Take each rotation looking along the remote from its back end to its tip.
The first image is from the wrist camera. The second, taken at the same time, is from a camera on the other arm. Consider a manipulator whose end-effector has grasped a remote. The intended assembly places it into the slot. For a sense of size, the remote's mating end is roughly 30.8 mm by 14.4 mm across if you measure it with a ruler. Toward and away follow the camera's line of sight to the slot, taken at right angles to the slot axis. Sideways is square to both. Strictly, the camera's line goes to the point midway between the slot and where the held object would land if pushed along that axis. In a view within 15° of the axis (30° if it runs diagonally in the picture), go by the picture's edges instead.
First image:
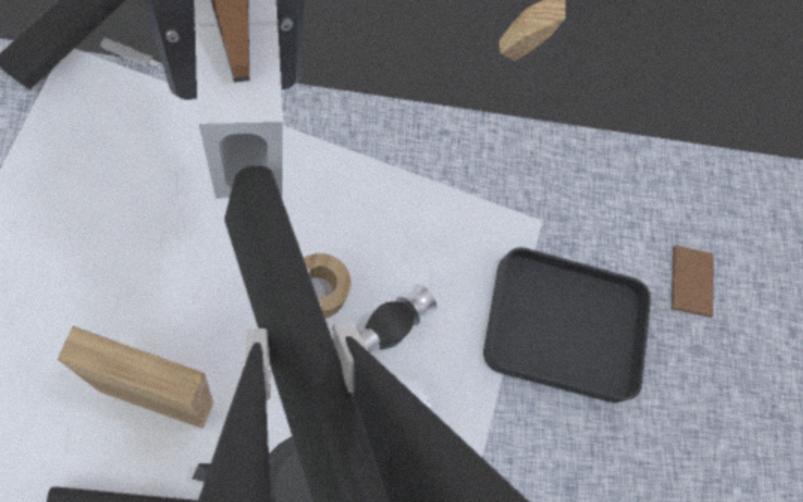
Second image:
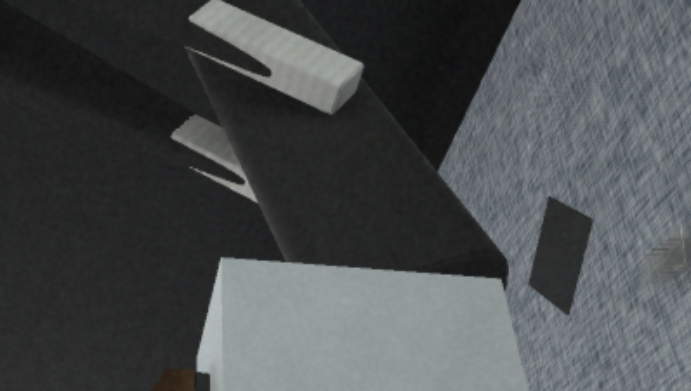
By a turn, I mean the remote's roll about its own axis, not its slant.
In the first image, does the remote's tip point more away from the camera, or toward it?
Away

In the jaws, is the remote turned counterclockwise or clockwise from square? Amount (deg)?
Clockwise, 17 degrees

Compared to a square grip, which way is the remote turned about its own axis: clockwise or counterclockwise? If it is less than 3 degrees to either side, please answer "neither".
Clockwise
